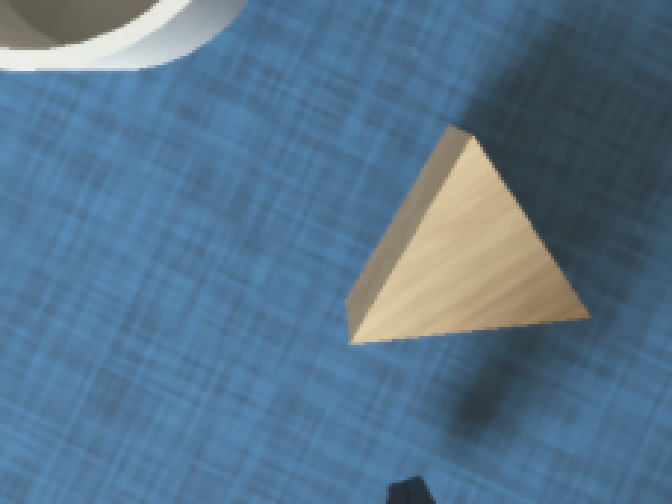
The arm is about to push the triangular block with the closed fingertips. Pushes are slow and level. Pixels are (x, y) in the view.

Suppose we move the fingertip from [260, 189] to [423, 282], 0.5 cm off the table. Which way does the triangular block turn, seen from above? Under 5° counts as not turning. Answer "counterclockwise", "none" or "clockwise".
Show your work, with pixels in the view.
In the view, it goes mostly right.
The center of mass is at [458, 248]. Projected to the push's height, it's at [450, 237].
The push's line passes below the center of mass.
Pushing right, below the center of mass, turns it counterclockwise.
Answer: counterclockwise
